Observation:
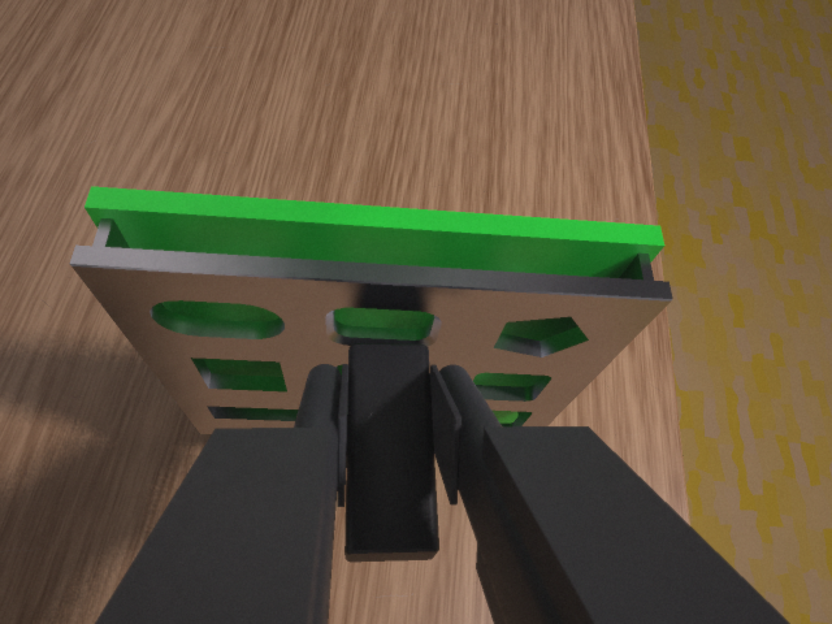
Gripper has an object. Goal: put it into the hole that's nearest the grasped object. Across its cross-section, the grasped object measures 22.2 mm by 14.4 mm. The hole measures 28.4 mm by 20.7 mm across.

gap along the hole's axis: 6.4 mm
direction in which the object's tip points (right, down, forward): [-0.04, -0.86, 0.50]
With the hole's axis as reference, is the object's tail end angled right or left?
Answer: right
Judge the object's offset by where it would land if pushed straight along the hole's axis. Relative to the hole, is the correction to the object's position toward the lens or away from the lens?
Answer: Toward the lens
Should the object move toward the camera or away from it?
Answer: toward
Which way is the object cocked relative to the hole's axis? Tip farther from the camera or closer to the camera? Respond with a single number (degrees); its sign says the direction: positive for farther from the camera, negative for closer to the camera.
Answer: 3
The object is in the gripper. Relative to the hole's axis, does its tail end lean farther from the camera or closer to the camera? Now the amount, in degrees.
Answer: closer, 3 degrees
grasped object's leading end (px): (387, 354)
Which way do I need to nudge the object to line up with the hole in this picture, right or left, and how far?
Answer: Left, 1.7 mm
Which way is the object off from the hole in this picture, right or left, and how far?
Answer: Right, 1.7 mm
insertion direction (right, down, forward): [0.01, -0.88, 0.47]
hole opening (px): (383, 329)
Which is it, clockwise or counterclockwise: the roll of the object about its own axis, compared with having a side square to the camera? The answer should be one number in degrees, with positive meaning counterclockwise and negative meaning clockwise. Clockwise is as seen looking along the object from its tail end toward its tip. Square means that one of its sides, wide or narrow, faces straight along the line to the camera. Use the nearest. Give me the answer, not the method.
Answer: -4
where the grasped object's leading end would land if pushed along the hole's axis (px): (388, 333)
